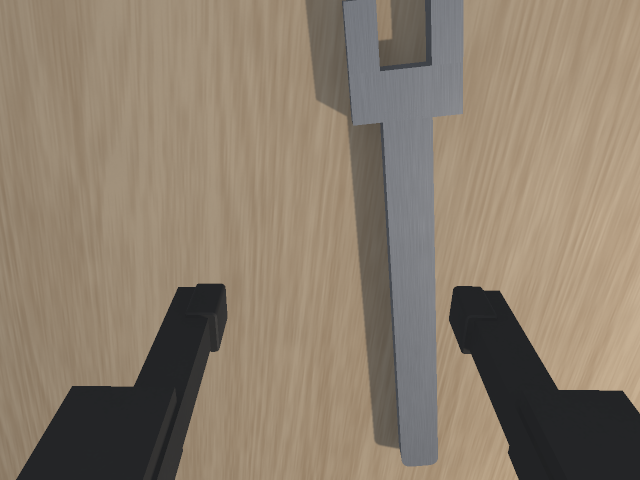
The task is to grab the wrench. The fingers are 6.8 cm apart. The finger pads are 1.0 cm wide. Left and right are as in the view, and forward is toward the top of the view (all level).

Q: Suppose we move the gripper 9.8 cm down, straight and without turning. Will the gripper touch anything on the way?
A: No.

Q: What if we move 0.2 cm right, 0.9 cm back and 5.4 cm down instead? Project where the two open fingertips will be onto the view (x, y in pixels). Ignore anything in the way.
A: (254, 248) and (423, 250)

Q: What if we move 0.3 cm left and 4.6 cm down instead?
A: (235, 236) and (414, 238)
